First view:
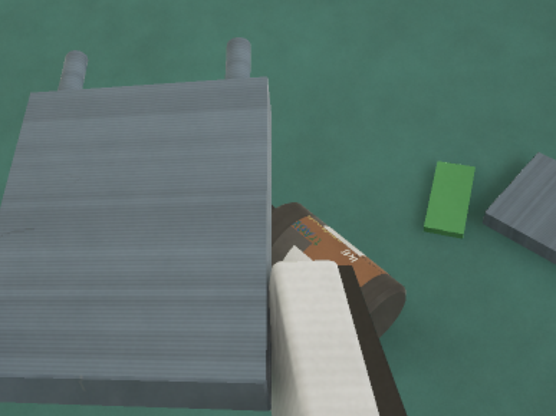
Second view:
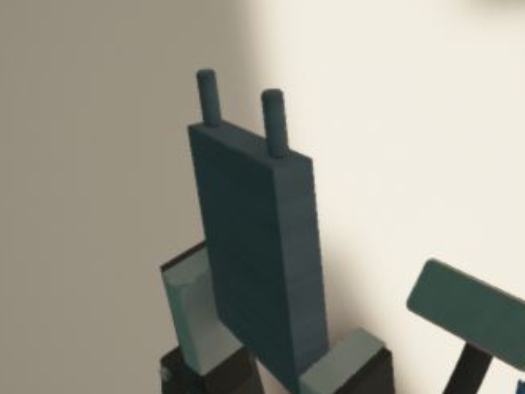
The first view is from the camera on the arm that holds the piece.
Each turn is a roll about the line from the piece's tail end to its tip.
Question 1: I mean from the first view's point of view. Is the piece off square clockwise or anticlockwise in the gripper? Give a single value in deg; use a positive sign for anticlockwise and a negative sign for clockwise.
11.4
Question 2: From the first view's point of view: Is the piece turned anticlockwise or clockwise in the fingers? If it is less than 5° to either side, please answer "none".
anticlockwise
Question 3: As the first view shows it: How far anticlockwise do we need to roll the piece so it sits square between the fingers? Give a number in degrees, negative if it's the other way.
-11.4
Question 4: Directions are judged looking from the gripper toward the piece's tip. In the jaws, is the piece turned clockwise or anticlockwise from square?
anticlockwise
